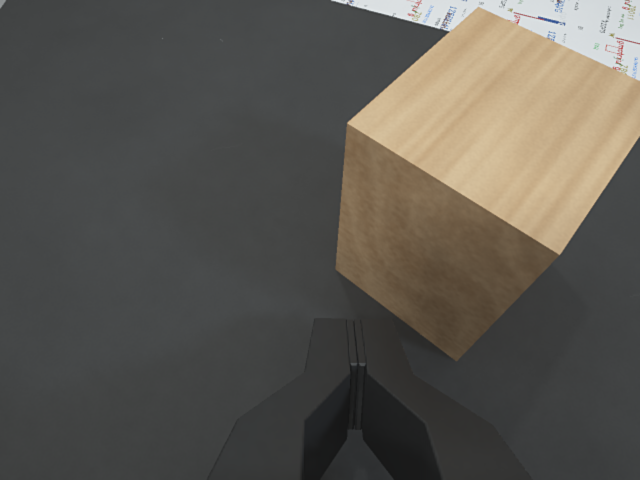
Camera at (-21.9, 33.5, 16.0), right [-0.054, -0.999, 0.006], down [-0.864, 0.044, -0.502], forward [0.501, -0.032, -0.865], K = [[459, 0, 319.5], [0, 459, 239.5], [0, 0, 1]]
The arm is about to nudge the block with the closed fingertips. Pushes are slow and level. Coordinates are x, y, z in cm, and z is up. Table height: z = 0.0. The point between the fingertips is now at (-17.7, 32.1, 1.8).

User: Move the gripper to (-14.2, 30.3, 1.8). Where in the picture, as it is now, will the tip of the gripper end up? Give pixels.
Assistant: (394, 249)

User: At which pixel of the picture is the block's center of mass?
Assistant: (466, 200)

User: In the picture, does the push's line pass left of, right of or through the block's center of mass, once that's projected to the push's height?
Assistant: Left of it

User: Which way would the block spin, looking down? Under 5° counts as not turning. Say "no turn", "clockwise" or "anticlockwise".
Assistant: clockwise
